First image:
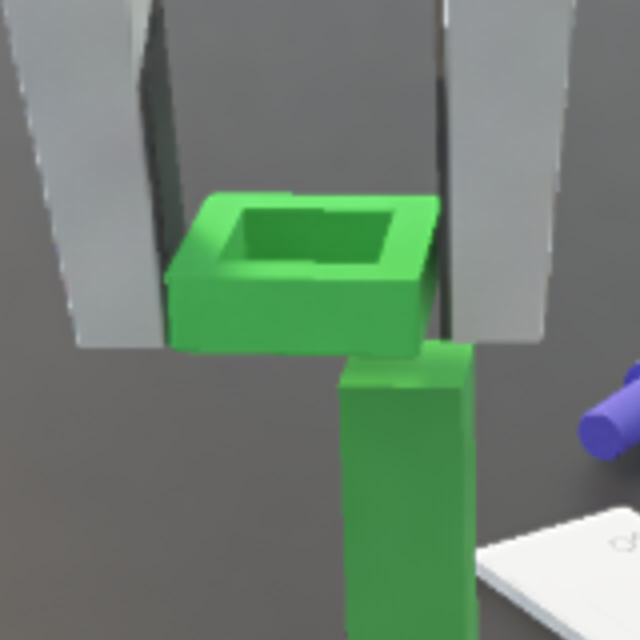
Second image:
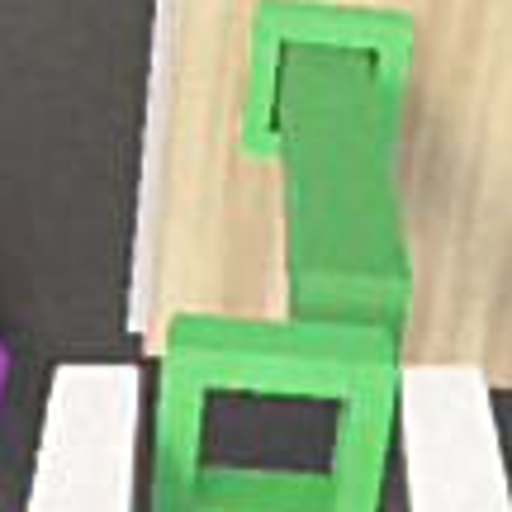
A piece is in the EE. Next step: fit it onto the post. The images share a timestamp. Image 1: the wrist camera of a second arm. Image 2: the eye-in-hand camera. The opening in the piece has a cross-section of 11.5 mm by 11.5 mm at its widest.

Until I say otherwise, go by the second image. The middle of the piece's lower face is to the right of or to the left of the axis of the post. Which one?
left

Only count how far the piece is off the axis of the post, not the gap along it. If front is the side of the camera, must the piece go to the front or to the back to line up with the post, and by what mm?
To the front, 4.2 mm.

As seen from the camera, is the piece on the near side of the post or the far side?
far

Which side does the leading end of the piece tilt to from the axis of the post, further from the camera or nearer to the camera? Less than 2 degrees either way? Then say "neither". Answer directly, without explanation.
neither
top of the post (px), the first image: (407, 363)
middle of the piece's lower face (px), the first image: (311, 310)
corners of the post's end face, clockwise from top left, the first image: (355, 338), (473, 341), (462, 389), (338, 385)
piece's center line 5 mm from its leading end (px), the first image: (308, 246)
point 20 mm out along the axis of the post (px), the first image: (401, 110)
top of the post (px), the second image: (350, 323)
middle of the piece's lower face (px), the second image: (269, 412)
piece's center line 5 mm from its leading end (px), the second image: (269, 447)
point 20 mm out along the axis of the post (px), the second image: (367, 462)
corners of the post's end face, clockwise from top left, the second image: (303, 269), (413, 280), (396, 375), (289, 364)
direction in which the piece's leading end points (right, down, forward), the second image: [0.00, -0.42, 0.91]
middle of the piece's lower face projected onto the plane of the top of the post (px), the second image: (268, 371)
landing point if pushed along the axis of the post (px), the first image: (314, 389)

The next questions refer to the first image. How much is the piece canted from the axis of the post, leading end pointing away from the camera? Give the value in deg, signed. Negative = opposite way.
0.0
